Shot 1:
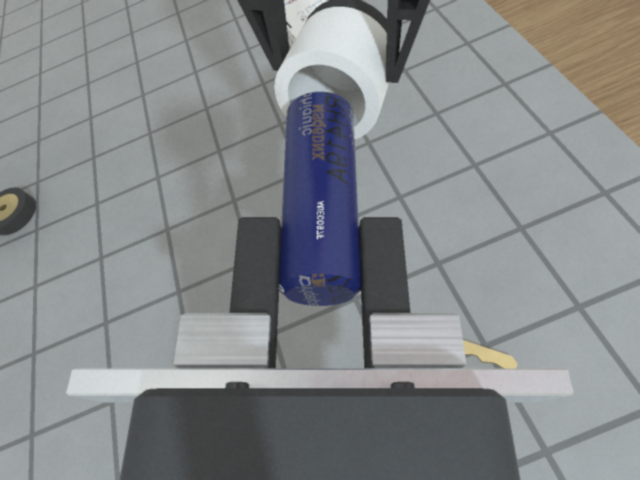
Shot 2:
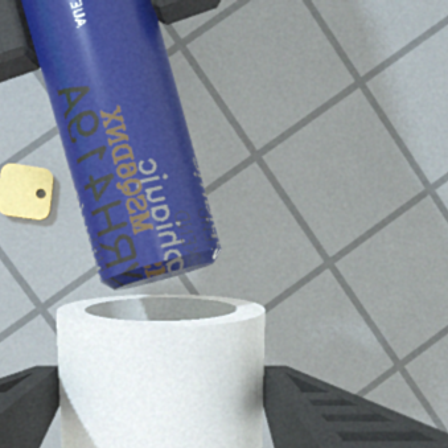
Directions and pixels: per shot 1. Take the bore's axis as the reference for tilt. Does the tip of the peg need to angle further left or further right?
Further right
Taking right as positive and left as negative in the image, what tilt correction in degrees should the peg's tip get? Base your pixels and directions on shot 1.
18°
